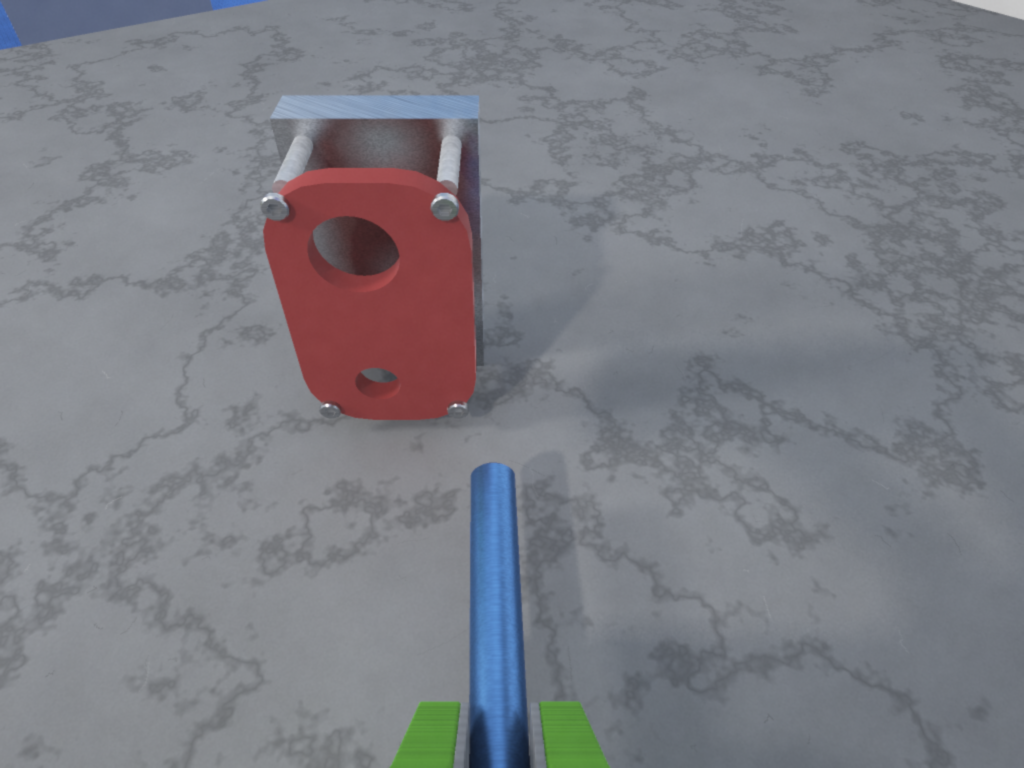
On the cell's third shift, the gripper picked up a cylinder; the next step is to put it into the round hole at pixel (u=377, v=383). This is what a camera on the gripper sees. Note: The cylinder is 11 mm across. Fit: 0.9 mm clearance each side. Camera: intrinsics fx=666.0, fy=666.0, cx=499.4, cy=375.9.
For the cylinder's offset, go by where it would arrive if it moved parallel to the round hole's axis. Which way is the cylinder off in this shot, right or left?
It's off to the right.

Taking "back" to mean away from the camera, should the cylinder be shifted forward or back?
back

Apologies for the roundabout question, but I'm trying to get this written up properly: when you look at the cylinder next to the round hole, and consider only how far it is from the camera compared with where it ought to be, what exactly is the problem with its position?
It's too close to the camera

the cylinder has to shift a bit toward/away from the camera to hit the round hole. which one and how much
away, 6.5 mm
